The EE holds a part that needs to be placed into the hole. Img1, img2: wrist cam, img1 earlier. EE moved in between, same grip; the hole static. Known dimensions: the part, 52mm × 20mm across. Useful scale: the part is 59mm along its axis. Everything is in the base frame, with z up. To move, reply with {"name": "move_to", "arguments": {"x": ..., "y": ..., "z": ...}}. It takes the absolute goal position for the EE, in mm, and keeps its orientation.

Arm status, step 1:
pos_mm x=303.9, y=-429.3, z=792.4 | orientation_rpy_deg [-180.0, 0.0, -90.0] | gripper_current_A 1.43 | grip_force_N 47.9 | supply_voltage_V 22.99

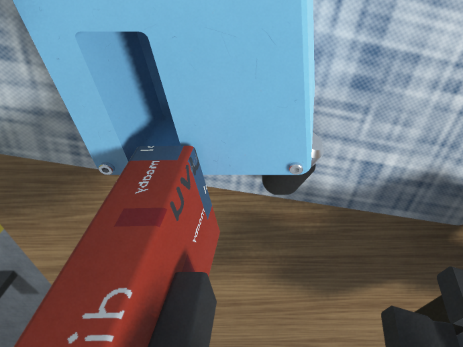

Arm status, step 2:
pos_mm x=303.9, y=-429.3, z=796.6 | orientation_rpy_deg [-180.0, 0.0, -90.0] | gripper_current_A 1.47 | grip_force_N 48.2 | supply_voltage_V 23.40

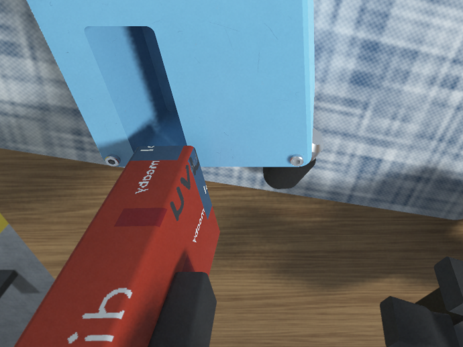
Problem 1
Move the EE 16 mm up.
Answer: {"name": "move_to", "arguments": {"x": 303.9, "y": -429.3, "z": 812.6}}
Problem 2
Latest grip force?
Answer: 48.2 N
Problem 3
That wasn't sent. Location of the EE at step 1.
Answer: x=303.9, y=-429.3, z=792.4
